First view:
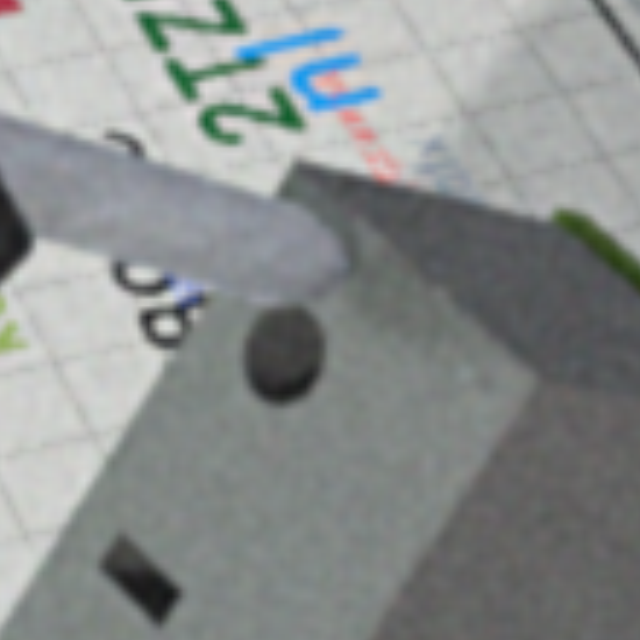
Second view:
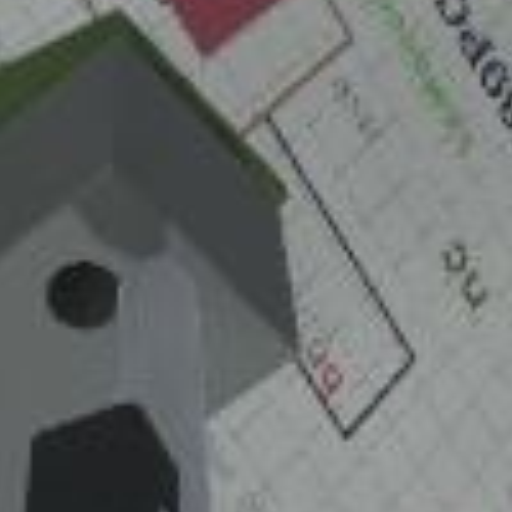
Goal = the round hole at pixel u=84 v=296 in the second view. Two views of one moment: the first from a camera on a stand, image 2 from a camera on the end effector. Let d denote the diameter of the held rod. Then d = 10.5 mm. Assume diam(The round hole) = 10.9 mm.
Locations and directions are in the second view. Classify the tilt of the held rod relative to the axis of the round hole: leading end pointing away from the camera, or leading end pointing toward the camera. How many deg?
3 deg away
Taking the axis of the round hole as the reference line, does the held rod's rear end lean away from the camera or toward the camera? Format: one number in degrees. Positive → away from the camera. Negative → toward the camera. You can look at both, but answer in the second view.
-3
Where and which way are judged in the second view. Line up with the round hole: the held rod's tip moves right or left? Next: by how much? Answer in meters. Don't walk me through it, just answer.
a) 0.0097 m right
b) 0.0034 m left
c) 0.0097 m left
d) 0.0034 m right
c
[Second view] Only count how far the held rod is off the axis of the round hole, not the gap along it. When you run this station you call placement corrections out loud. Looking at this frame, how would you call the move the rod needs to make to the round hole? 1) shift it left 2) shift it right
1
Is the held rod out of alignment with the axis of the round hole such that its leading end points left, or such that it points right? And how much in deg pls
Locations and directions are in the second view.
0 deg
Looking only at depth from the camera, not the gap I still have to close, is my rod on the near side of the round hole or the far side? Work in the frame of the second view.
It's on the near side.
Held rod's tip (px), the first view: [320, 266]
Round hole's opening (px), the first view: [283, 354]
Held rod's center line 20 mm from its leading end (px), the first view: [198, 229]
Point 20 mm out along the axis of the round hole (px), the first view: [163, 330]
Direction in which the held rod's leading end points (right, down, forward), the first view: [0.64, 0.15, 0.75]
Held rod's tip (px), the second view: [156, 277]
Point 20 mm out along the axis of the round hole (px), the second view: [79, 374]
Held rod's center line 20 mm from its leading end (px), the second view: [157, 349]
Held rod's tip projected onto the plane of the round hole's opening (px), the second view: [156, 257]
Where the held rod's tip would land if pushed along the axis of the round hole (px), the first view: [352, 273]
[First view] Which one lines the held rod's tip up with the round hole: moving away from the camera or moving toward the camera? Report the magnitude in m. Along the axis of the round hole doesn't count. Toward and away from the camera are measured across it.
0.0066 m away
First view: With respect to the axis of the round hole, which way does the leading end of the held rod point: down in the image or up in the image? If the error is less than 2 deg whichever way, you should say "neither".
Down
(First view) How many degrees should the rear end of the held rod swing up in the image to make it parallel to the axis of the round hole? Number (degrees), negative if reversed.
-3
